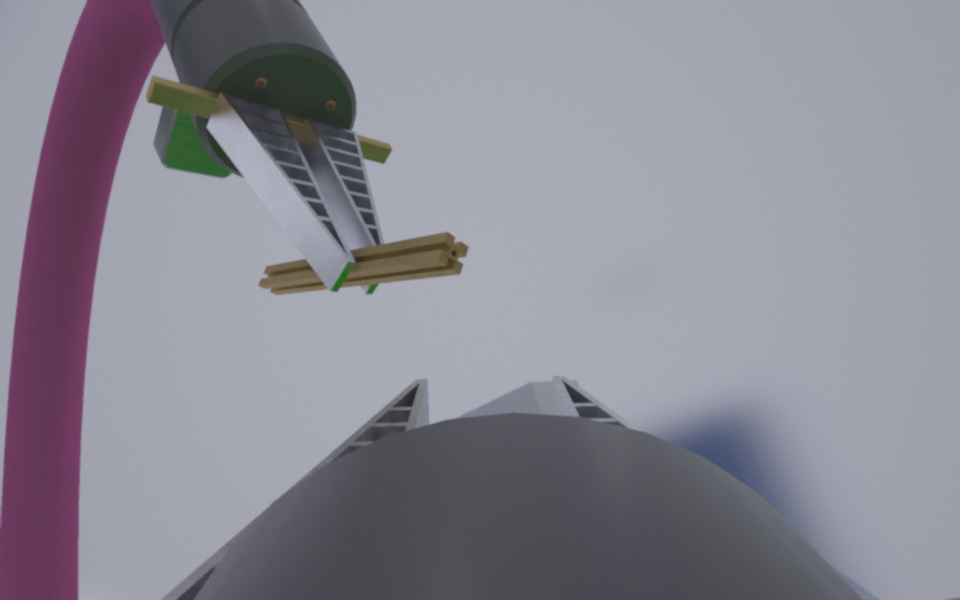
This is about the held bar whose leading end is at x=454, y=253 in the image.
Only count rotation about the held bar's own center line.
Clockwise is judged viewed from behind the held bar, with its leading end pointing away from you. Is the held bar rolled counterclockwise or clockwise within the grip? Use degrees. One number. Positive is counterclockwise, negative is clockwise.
+21.8
